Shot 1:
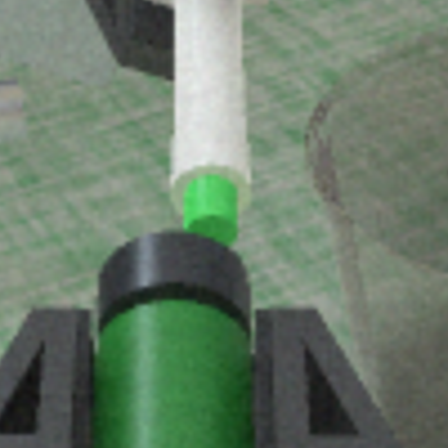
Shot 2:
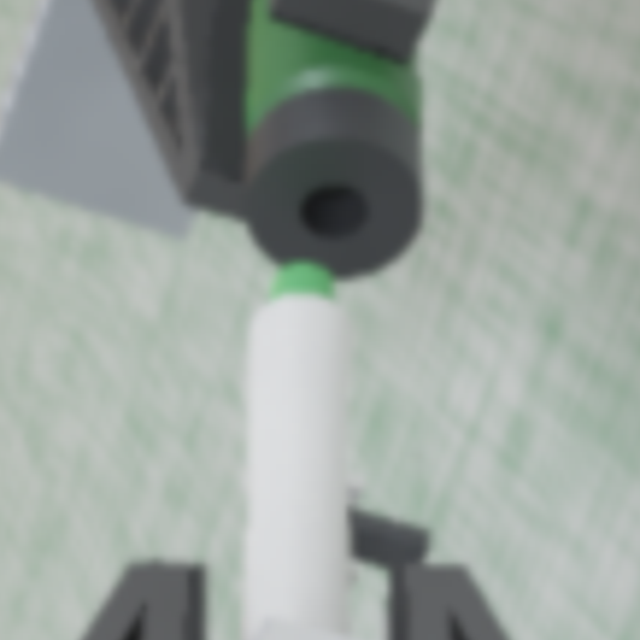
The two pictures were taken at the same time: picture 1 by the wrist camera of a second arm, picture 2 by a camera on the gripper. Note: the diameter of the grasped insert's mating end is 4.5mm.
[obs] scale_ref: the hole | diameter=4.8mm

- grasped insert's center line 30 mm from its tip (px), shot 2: (296, 619)

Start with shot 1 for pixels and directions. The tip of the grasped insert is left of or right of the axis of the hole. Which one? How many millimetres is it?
right, 3.2 mm

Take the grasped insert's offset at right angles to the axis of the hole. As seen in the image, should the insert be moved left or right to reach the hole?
Left
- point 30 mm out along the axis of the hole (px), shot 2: (332, 529)
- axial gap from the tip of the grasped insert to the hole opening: 5.0 mm
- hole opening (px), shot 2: (334, 211)
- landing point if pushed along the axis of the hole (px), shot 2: (303, 241)
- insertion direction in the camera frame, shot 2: [0.05, -0.77, 0.64]
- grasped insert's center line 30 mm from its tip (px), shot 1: (208, 9)
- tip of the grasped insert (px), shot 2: (302, 289)
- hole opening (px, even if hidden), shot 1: (173, 285)
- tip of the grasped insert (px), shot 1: (211, 233)
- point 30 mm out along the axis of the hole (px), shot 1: (174, 52)
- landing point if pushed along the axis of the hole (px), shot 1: (212, 276)
